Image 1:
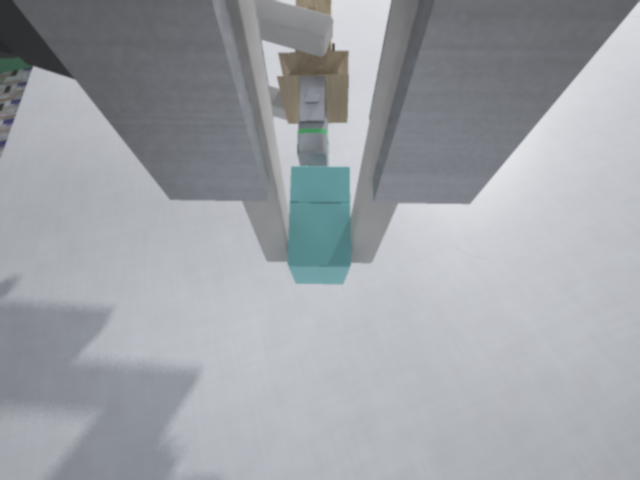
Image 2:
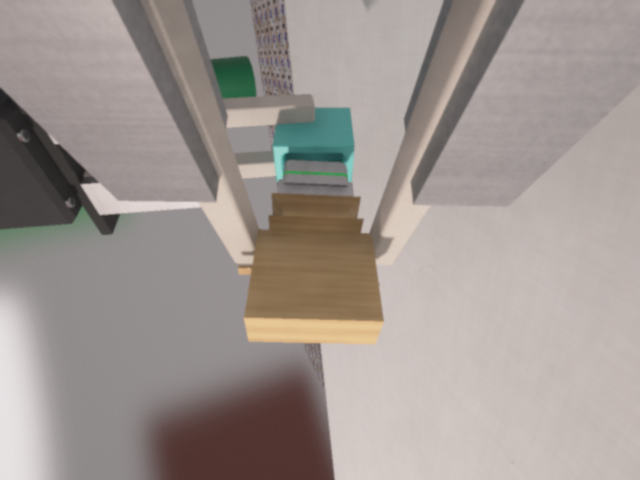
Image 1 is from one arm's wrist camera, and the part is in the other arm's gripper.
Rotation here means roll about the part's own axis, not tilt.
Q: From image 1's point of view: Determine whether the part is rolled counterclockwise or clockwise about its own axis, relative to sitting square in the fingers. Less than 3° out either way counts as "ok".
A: ok
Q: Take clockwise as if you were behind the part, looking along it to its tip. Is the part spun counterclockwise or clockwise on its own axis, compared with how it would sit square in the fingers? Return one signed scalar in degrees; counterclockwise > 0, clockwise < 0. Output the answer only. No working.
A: -2
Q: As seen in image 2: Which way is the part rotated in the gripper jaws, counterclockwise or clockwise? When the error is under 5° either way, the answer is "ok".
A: ok
